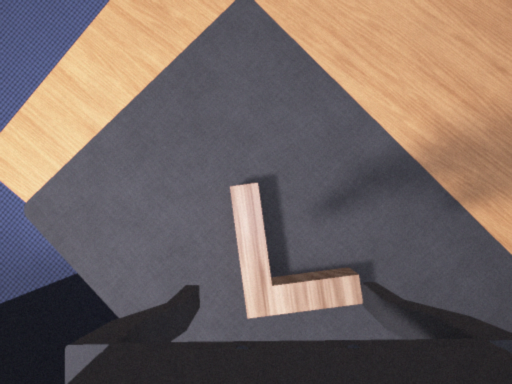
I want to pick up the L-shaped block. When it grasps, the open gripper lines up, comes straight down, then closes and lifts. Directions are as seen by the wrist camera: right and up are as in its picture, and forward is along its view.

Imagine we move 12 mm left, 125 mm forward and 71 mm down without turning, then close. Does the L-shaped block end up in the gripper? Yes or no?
No

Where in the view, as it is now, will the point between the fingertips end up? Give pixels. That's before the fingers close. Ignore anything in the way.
(258, 315)
